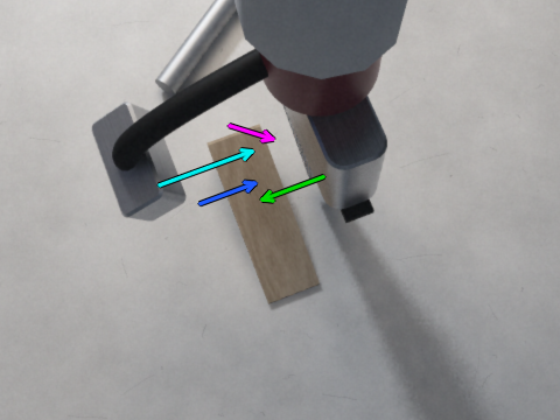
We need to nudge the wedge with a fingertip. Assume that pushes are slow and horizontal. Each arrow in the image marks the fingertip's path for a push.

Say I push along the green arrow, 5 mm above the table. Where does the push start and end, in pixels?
From (323, 176) to (262, 199)

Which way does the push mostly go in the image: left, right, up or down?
left

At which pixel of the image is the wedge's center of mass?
(256, 197)

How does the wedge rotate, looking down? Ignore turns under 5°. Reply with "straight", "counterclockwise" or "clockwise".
straight
